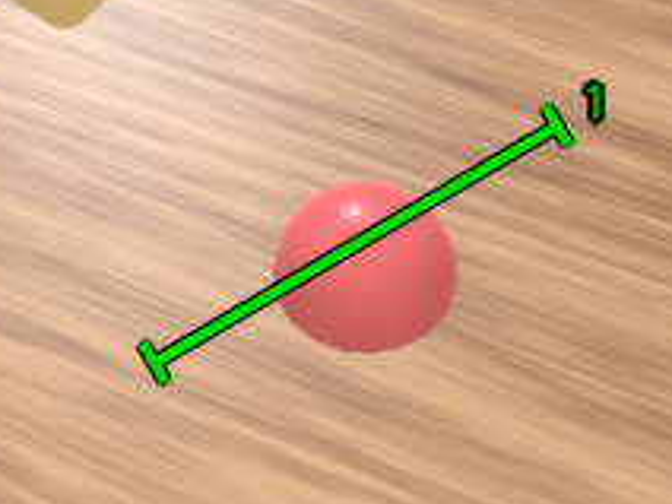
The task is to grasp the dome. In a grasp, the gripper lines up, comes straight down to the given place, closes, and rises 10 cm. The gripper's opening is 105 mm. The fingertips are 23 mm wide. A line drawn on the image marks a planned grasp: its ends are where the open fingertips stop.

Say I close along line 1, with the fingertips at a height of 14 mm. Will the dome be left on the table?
Yes
